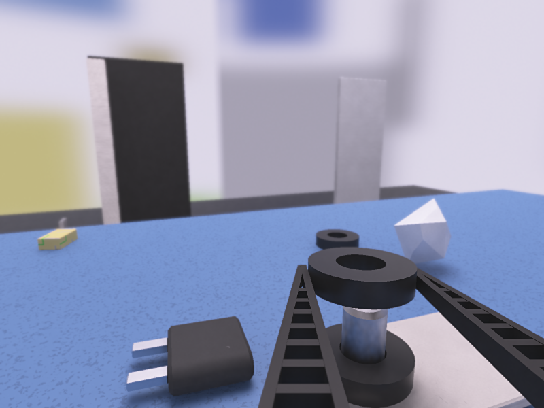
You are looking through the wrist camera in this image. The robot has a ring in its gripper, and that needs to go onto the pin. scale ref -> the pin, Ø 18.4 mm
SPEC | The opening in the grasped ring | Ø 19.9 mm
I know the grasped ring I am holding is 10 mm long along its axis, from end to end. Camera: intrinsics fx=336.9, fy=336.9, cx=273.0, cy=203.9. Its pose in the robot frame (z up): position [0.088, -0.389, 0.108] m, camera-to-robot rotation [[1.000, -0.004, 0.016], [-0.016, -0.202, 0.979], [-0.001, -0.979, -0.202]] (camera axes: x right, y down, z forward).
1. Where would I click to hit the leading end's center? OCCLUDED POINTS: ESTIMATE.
(359, 286)

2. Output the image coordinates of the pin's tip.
(365, 303)

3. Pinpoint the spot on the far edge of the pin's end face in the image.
(365, 296)

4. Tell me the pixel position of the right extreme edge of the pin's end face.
(383, 306)

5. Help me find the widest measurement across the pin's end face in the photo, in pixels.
36 px

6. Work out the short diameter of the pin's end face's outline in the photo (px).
16 px

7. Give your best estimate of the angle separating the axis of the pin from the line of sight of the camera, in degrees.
63°

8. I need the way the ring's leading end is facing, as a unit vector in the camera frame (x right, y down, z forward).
[0.00, 0.99, 0.16]

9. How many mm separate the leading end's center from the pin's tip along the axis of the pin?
9.2 mm

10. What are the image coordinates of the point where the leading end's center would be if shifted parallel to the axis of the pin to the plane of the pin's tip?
(358, 306)

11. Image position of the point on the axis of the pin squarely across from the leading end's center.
(366, 283)

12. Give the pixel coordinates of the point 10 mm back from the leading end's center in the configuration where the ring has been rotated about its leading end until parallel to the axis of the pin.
(360, 263)

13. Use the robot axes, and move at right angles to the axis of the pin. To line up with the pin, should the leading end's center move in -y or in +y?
+y

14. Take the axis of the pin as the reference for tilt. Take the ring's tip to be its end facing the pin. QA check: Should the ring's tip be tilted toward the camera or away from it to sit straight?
The tip should be tilted 3° away from the camera.

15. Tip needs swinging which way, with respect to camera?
Away from the camera.

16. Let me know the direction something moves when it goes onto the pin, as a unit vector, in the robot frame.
[0.00, 0.00, -1.00]

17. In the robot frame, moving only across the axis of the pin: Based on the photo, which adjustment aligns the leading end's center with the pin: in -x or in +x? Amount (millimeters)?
+x, 3.5 mm

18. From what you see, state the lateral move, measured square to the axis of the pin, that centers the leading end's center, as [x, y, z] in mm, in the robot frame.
[3.5, 2.2, 0.0]

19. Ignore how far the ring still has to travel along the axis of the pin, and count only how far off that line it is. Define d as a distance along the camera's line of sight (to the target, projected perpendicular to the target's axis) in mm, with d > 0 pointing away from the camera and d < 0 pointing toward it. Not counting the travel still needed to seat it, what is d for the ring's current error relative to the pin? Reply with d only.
-3.1
